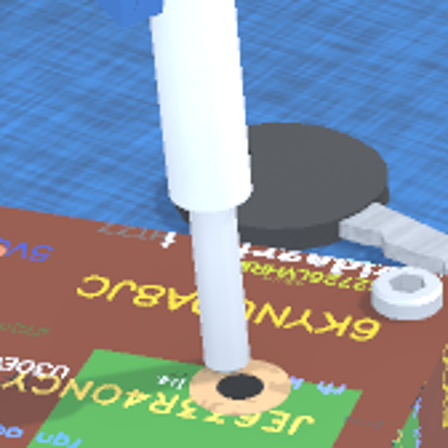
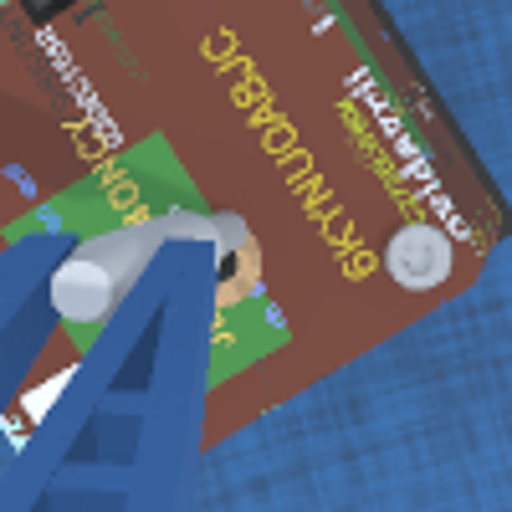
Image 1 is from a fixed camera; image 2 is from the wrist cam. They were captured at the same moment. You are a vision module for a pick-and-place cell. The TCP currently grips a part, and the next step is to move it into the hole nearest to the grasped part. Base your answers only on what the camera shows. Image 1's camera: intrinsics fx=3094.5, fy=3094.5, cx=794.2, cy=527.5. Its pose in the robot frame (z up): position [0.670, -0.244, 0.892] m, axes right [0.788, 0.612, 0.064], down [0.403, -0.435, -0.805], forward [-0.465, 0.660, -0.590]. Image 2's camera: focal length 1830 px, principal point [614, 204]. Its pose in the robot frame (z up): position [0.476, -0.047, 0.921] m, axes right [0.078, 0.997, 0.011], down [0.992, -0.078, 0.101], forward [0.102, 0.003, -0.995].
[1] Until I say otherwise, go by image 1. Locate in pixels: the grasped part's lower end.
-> [227, 364]

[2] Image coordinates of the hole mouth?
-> [240, 387]

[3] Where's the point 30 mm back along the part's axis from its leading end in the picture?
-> [198, 67]

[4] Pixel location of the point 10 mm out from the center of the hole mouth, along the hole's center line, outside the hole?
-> [235, 291]

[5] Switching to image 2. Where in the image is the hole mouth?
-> [217, 262]

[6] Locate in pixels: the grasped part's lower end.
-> [229, 230]

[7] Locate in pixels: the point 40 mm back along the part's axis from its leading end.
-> [113, 277]

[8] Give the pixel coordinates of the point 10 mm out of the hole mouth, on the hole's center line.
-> [196, 276]

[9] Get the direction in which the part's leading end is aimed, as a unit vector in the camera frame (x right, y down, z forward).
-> [0.02, -0.08, 1.00]

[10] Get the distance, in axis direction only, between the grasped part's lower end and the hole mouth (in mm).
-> 0.2 mm

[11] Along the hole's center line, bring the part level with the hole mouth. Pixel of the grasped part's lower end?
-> [229, 230]

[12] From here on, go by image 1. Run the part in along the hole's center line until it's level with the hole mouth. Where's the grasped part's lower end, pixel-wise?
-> [227, 366]

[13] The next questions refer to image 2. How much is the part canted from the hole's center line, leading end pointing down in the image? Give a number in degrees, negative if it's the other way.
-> 1

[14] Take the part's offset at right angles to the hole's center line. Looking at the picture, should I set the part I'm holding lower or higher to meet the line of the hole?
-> lower

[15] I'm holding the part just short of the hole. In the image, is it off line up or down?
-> up

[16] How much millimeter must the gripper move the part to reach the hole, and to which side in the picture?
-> 1.3 mm to the left

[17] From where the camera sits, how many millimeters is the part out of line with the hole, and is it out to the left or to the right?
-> 1.3 mm, to the right

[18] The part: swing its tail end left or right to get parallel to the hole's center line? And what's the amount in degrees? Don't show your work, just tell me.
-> Right, 2°

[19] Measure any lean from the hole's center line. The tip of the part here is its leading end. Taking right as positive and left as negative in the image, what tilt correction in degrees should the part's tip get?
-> -2°
